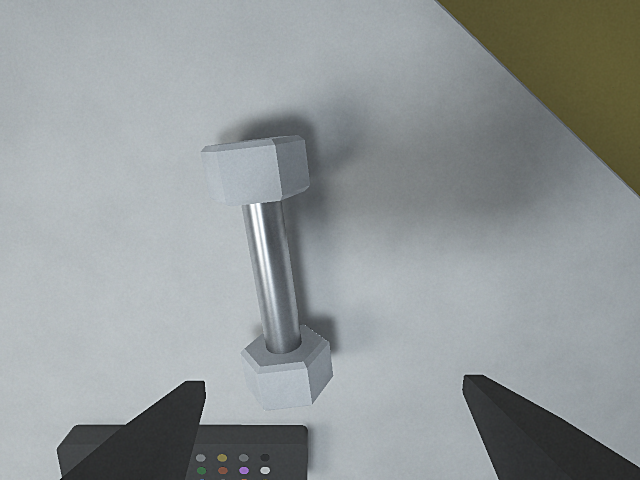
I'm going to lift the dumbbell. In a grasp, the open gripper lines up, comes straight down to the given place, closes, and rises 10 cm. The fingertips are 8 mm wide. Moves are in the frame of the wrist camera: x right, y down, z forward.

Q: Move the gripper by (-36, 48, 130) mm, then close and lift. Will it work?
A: No.

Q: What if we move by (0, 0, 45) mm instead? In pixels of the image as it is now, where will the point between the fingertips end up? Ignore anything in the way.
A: (331, 351)

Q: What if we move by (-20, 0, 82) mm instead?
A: (295, 333)
